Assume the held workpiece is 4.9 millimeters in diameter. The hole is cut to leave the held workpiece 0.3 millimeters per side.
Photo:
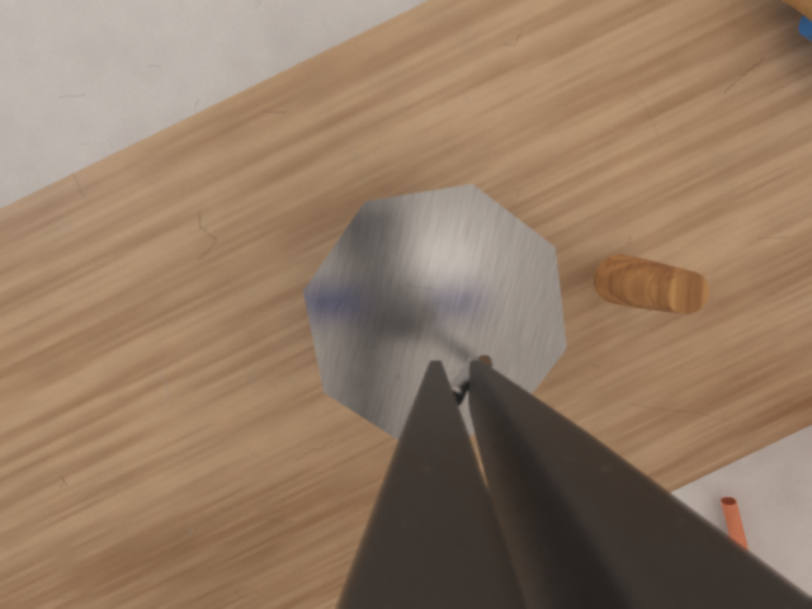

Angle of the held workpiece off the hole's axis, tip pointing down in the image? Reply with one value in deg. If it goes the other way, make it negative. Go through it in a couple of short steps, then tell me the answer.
Tip at (474,362)
50 mm back along its center line: (456,391)
If it were straight, that would be at (518,419)
The difference has a component of 25.3 px up in the image
At about 3.92 px/mm, that's 25.3 / 3.92 = 6.5 mm
Its back end leans asin(6.5 / 50) = 7° that way, so its tip points down in the image
Final answer: +7

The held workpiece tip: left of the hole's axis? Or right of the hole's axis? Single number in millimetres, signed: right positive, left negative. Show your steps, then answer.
Tip at (474,362), hole at (484,363)
Gap along the axis ≈ 0.8 mm
Pushed straight in, it lands at (473,361)
Its miss has a component of 10.7 px left
Scale that way ≈ 2.81 px/mm
Offset = 10.7 / 2.81 = 3.8 mm
Final answer: -3.8

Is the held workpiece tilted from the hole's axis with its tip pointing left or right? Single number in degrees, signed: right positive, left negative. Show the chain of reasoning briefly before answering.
Tip at (474,362)
50 mm back along its center line: (456,391)
If it were straight, that would be at (518,419)
The difference has a component of 60.1 px left
At about 4.05 px/mm, that's 60.1 / 4.05 = 14.8 mm
Its back end leans asin(14.8 / 50) = 17° that way, so its tip points right
Final answer: +17

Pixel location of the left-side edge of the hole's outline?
(476,363)

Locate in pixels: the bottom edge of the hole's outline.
(484,371)

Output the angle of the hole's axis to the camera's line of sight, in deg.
21

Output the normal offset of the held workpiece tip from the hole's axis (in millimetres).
3.9

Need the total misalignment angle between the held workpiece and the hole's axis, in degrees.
19
